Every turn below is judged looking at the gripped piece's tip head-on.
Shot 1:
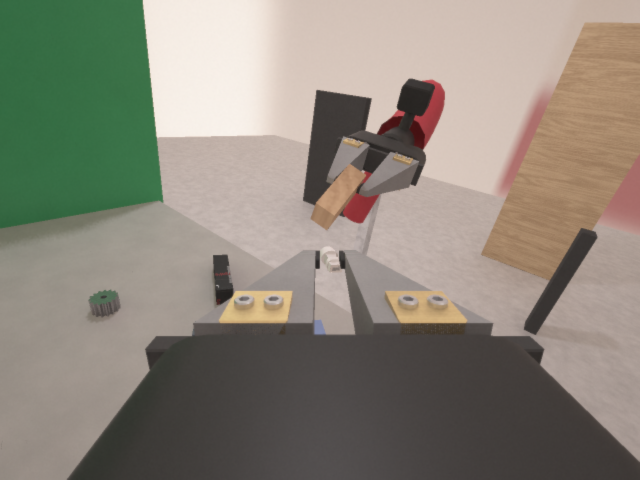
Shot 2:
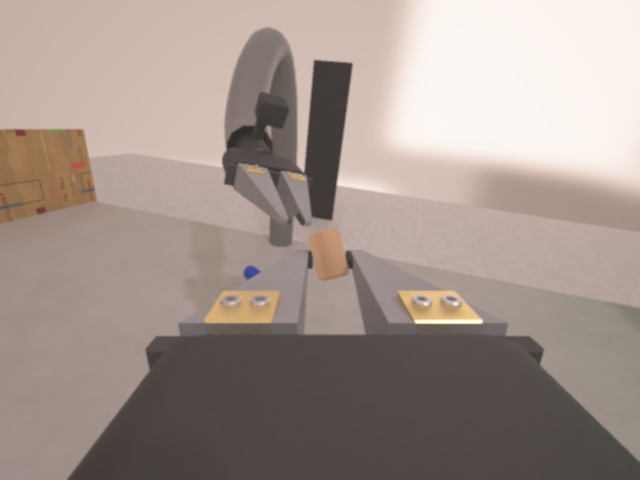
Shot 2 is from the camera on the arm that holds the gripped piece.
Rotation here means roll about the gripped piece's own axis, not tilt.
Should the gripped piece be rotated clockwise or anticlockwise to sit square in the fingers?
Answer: Anticlockwise
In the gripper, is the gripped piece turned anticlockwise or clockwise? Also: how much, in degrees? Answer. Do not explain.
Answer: 14° clockwise
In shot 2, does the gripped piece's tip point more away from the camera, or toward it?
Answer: Away
